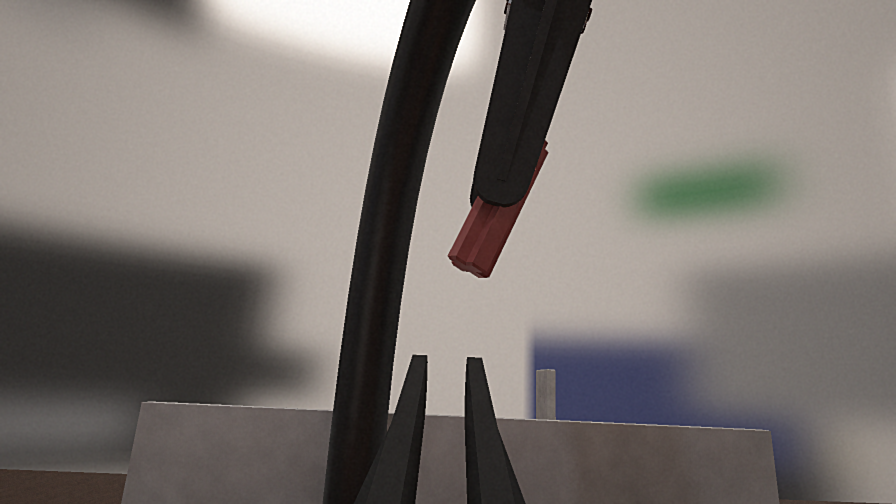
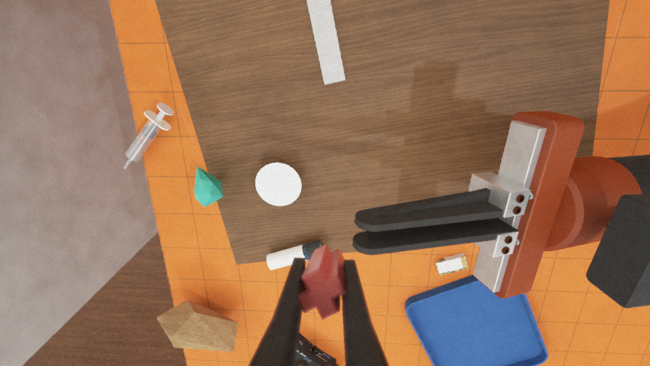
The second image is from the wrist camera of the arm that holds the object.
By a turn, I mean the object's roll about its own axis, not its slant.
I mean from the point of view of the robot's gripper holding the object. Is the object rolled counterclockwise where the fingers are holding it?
yes
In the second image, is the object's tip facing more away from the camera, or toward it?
away
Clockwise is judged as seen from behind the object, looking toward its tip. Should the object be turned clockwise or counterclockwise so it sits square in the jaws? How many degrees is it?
clockwise, 29°
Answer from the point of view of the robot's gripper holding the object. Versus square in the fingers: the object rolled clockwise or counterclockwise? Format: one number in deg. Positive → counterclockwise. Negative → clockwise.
29
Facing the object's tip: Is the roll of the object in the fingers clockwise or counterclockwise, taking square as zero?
clockwise
